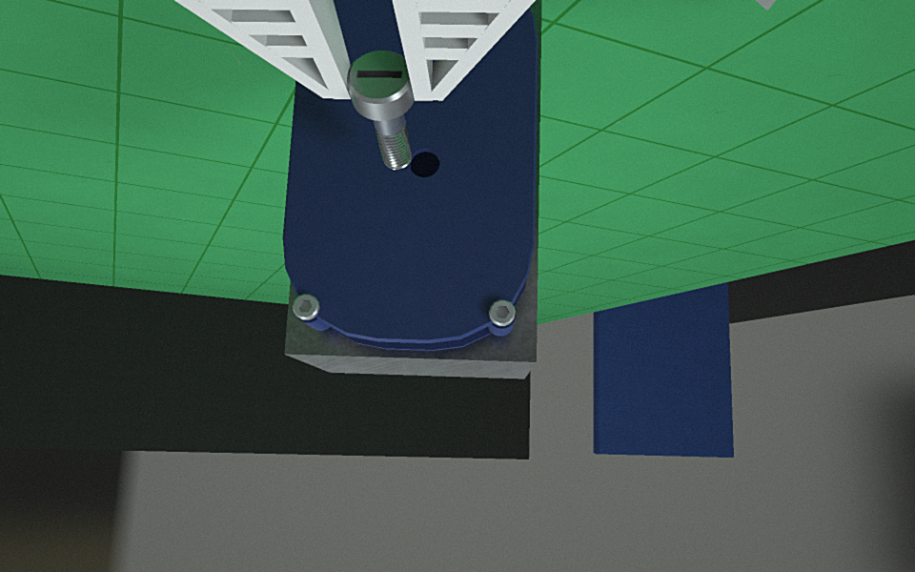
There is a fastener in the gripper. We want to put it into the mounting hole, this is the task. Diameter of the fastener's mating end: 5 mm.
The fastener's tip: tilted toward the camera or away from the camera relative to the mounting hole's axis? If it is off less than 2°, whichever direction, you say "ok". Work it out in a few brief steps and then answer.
Tip at [397, 157]
20 mm back along its center line: [380, 81]
If it were straight, that would be at [381, 106]
The difference has a component of 26.0 px away from the camera
At about 6.47 px/mm, that's 26.0 / 6.47 = 4.0 mm
Its tail end leans asin(4.0 / 20) = 12° that way, so its tip points toward the camera
Answer: Toward

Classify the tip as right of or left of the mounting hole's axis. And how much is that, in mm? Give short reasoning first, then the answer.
Tip at [397, 157], mounting hole at [424, 162]
Gap along the axis ≈ 10.3 mm
Pushed straight in, it lands at [403, 178]
Its miss has a component of 24.0 px left
Scale that way ≈ 5.48 px/mm
Offset = 24.0 / 5.48 = 4.4 mm
Answer: Left, 4.4 mm

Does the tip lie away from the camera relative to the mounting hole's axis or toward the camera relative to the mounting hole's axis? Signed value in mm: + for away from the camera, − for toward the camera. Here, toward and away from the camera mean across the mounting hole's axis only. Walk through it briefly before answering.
Tip at [397, 157], mounting hole at [424, 162]
Gap along the axis ≈ 10.3 mm
Pushed straight in, it lands at [403, 178]
Its miss has a component of 9.7 px toward the camera
Scale that way ≈ 5.2 px/mm
Offset = 9.7 / 5.2 = 1.9 mm
Answer: -1.9
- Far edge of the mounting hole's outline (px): [420, 148]
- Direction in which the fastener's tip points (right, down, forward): [0.04, 0.39, 0.92]
